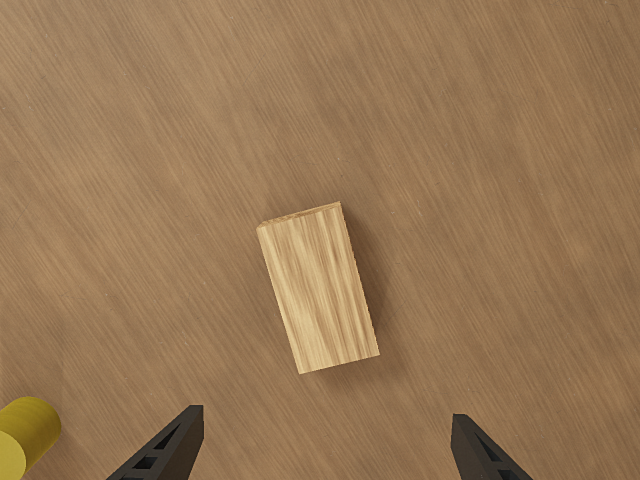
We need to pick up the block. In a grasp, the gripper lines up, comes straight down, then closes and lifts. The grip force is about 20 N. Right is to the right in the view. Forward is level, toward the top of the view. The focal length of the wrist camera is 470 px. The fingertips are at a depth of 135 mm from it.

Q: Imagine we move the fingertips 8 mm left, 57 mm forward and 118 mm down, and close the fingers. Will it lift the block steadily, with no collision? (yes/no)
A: no

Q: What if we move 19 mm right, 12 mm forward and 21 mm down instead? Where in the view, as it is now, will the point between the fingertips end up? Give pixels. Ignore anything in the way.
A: [387, 356]

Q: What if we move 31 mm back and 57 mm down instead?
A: [328, 416]

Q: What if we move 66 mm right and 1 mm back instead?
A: [560, 432]

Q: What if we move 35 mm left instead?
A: [204, 423]

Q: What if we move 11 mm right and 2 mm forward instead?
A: [363, 421]

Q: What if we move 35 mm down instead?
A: [328, 370]
